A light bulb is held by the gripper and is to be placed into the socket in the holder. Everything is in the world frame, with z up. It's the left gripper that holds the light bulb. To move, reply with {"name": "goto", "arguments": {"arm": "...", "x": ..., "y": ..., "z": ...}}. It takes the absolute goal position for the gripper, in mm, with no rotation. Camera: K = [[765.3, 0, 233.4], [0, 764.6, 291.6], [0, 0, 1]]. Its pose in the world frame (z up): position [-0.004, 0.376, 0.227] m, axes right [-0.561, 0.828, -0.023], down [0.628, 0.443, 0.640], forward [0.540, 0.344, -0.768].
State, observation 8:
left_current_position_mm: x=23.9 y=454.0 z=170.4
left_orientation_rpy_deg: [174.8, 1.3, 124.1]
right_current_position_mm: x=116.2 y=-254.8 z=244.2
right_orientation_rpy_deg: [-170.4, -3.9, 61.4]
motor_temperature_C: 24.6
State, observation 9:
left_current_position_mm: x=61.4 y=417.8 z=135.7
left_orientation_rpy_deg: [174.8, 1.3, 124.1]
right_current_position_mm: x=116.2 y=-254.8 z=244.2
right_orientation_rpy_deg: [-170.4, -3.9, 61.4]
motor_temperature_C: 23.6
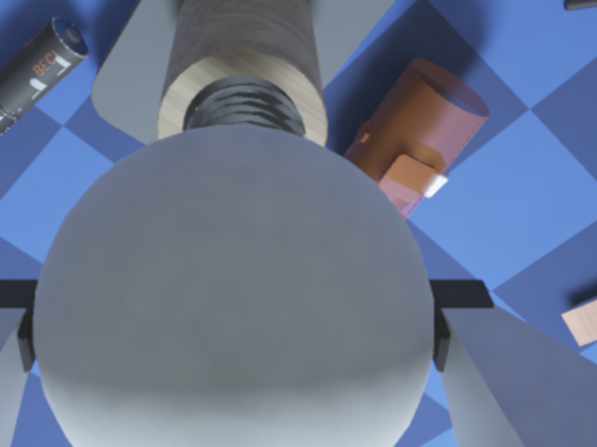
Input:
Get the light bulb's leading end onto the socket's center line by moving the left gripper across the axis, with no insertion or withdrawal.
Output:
{"name": "goto", "arguments": {"arm": "left", "x": 66.1, "y": 419.5, "z": 135.7}}
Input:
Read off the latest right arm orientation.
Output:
[-170.4, -3.9, 61.4]
